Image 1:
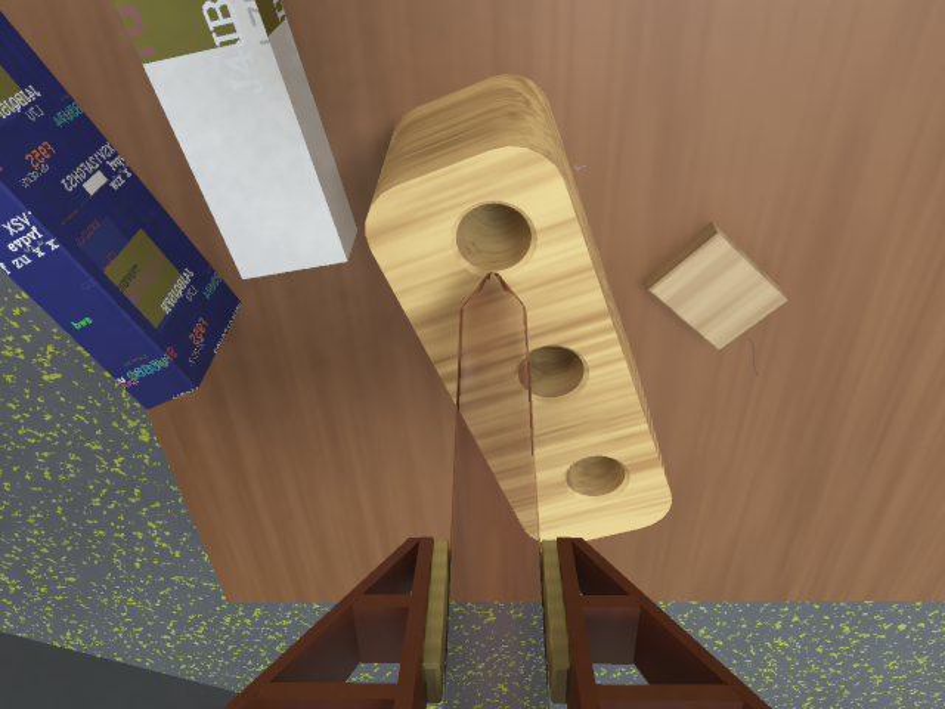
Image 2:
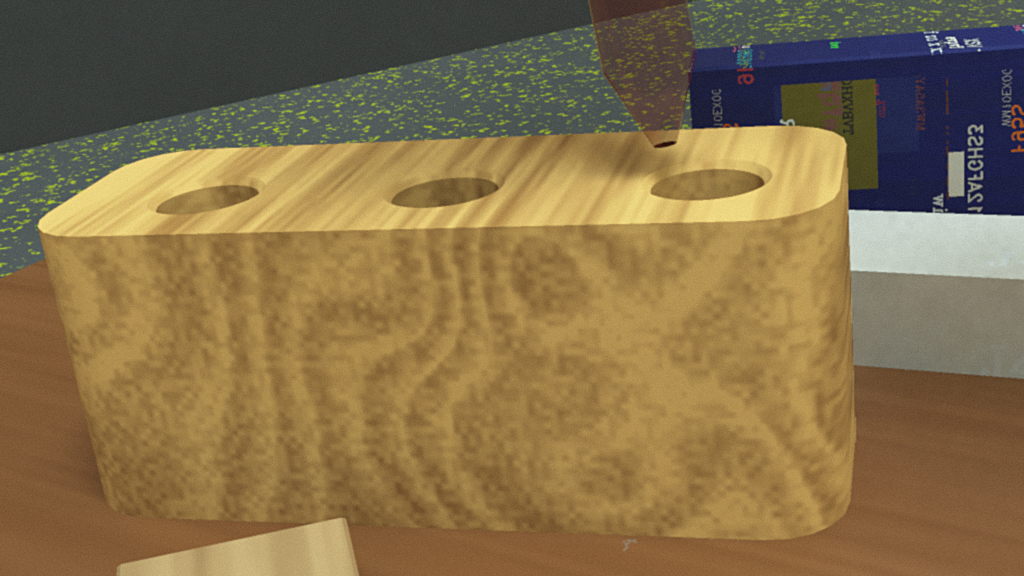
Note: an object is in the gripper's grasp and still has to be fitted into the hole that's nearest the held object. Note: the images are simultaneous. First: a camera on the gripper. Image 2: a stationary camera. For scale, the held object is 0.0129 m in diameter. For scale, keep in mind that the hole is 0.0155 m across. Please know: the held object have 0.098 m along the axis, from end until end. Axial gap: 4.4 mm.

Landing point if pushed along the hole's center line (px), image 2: x=667, y=175
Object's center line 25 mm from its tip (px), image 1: x=493, y=365
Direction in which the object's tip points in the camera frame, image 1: [0.02, -0.70, 0.71]
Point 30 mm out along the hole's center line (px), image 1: x=493, y=325
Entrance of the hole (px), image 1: x=493, y=240
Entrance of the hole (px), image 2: x=706, y=179
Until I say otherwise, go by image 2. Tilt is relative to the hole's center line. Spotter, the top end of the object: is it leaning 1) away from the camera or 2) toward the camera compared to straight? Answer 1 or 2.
1
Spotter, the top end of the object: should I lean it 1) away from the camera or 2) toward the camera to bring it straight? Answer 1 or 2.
2
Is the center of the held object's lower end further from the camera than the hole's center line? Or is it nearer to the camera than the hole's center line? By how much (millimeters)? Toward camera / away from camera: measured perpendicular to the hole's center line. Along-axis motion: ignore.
3.2 mm further
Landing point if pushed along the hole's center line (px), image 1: x=493, y=267
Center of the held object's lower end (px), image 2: x=665, y=144
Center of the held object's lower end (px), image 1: x=493, y=278
